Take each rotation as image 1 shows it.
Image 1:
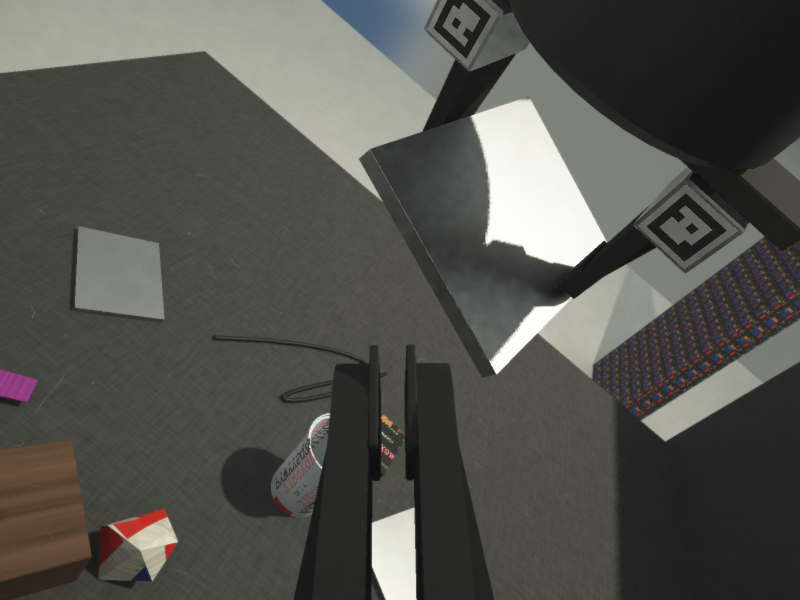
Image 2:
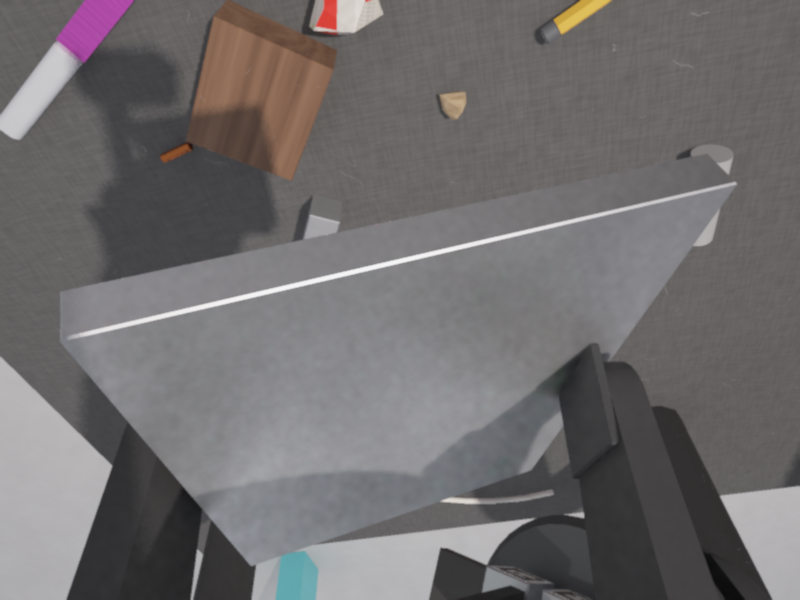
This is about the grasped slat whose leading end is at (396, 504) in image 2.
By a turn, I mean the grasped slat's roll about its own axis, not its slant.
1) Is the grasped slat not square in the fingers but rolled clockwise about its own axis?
yes
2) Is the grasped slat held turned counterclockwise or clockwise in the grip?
clockwise
